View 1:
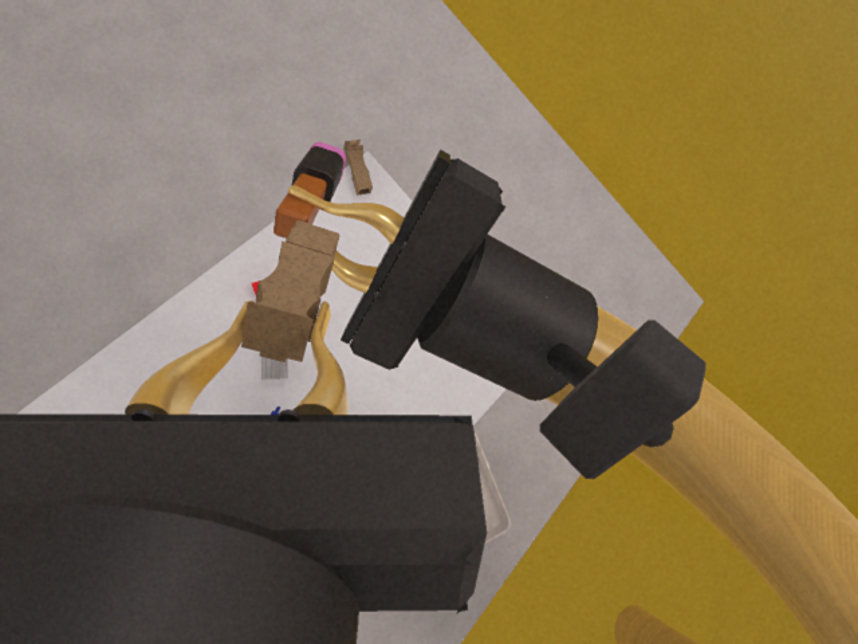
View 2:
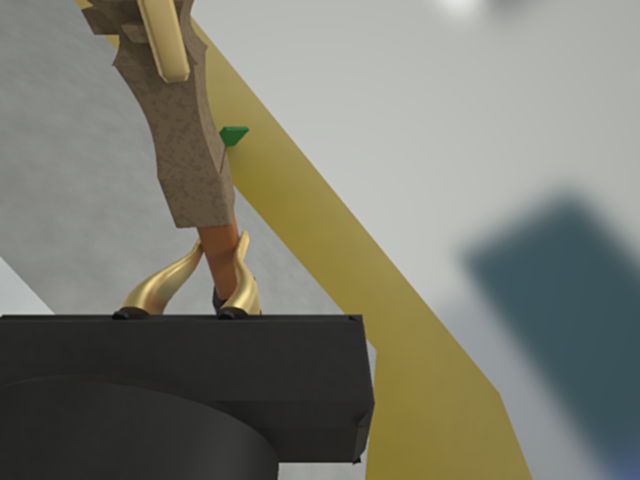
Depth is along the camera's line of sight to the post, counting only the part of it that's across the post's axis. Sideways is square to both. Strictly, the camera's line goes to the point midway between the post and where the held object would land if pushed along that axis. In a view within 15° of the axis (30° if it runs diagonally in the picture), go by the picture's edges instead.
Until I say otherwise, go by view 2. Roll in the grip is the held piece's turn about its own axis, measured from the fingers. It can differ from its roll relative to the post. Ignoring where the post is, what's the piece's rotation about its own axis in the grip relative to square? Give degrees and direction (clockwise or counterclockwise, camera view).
19° clockwise
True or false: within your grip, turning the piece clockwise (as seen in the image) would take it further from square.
True
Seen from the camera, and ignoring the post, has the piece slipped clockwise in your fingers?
Yes
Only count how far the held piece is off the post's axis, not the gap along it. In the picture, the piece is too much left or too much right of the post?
Too much left
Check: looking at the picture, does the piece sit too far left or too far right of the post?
Too far left
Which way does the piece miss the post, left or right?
left
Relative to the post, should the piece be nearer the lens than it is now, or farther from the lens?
Farther
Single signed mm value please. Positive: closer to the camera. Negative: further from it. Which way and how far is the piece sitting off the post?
13.9
